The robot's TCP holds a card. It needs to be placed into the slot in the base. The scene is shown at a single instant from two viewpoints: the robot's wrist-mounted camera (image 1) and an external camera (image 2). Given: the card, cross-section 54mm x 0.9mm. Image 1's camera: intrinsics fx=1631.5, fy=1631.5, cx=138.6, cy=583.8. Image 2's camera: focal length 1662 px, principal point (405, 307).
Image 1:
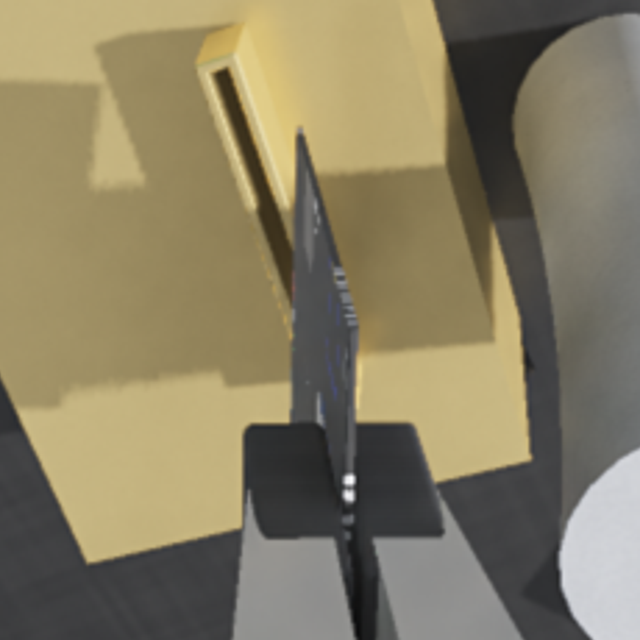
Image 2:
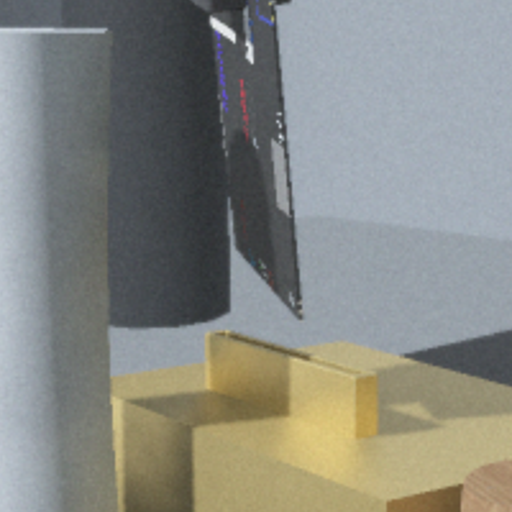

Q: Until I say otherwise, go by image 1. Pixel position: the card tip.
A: (294, 318)
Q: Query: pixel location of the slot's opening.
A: (280, 248)
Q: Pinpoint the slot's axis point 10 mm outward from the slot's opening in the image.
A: (275, 277)
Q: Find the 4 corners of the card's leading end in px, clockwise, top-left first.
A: (295, 136), (302, 136), (294, 483), (288, 483)
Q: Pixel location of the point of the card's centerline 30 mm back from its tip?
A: (307, 392)
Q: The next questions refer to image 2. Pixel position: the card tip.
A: (267, 282)
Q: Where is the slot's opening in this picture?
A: (286, 351)
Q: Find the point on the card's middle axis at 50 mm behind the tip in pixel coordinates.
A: (246, 65)
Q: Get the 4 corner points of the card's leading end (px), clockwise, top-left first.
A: (236, 250), (240, 249), (301, 319), (297, 320)
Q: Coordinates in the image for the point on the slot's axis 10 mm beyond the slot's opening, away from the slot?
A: (286, 308)
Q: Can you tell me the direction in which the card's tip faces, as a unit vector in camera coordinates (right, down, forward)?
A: [0.06, 0.93, 0.36]
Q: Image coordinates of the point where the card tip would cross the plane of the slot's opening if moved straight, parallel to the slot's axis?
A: (267, 349)
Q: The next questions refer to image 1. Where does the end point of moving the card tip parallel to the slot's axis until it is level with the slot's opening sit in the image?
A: (302, 272)
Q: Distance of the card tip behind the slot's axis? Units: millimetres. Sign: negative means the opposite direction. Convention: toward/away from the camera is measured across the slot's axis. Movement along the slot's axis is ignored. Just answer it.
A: 3
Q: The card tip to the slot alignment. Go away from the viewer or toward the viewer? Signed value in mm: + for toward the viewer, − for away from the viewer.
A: 3
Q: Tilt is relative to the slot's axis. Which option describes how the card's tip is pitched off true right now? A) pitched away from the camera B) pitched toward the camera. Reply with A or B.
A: A
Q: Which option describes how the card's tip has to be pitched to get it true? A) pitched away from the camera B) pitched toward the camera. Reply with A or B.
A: B
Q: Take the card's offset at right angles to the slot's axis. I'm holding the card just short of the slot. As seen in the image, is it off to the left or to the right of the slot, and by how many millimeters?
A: To the right, 4 mm
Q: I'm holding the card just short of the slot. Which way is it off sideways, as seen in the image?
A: Right.
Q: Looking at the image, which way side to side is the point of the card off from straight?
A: Left
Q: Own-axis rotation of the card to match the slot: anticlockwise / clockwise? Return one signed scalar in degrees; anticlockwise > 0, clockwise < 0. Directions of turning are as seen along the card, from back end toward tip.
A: 19
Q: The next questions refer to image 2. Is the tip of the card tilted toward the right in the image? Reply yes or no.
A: yes
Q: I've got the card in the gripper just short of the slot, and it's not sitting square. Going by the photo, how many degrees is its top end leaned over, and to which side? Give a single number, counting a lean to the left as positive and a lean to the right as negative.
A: 5°
